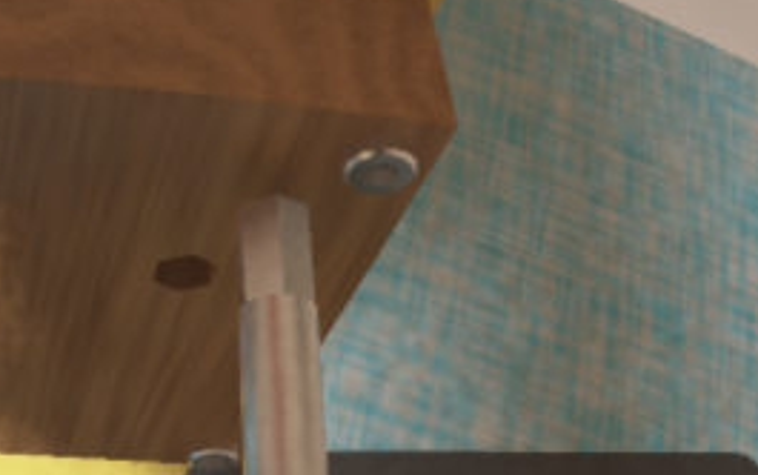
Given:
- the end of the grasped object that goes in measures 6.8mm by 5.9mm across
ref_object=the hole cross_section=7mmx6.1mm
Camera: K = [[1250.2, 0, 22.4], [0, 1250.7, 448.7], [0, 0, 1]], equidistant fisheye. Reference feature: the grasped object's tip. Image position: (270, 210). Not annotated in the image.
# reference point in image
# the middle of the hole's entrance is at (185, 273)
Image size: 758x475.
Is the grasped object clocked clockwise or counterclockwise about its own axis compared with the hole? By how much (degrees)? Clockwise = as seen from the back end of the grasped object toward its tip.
Counterclockwise, 7°
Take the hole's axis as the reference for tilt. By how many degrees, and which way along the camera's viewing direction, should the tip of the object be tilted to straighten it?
4° away from the camera
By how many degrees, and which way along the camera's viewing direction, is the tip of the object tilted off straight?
4° toward the camera
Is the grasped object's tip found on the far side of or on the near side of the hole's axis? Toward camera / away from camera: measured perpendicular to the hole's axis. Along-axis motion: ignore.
Near side
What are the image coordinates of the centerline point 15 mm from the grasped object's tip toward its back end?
(280, 367)
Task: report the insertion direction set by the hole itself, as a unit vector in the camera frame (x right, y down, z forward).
[0.02, -0.91, 0.41]
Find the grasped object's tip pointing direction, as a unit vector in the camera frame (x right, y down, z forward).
[0.03, -0.94, 0.34]
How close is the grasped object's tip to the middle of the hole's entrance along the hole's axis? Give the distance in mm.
3.0 mm
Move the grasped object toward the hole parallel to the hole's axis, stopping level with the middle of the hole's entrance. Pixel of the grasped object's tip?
(267, 183)
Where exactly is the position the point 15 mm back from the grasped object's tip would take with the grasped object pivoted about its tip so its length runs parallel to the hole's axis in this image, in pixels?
(285, 361)
